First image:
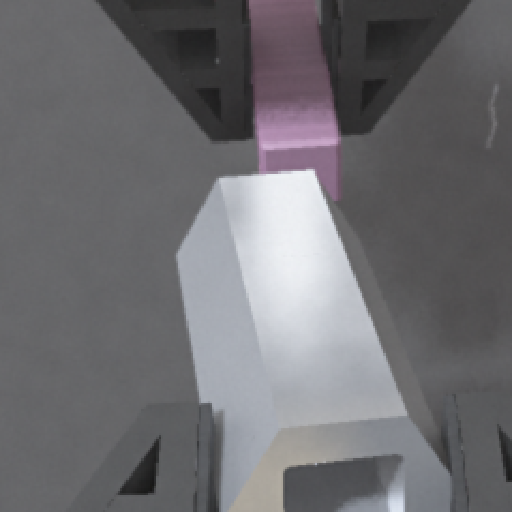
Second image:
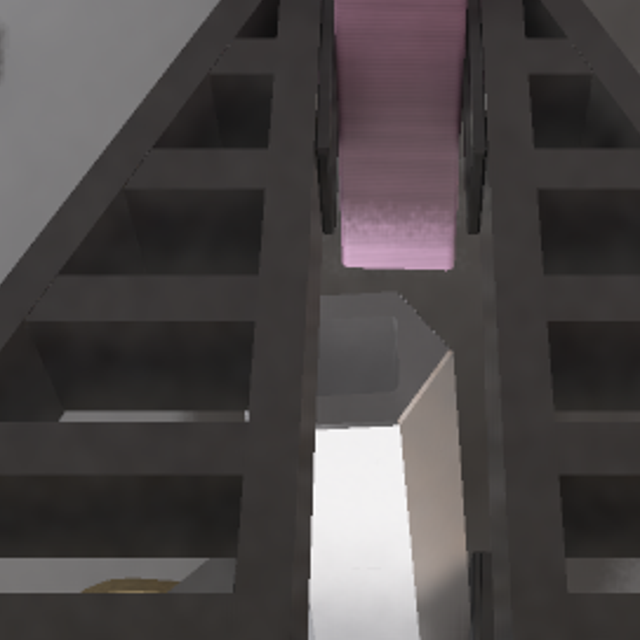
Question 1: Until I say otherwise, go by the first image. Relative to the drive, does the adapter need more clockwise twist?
No.

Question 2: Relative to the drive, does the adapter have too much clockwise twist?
Yes.

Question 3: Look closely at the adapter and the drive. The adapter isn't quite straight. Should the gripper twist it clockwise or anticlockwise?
anticlockwise

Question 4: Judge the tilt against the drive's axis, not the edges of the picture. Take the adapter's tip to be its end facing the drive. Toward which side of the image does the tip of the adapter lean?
Left

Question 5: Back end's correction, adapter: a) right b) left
b

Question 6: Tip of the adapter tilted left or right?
Left

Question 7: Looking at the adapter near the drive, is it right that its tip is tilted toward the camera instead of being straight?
No

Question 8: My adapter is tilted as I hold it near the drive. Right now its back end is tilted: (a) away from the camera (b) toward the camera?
b

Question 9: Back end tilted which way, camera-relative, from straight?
Toward the camera.

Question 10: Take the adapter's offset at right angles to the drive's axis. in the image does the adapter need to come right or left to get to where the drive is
right

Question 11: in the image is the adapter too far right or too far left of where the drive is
too far left

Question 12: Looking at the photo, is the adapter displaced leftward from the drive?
Yes

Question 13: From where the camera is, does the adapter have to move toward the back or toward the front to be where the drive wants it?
back
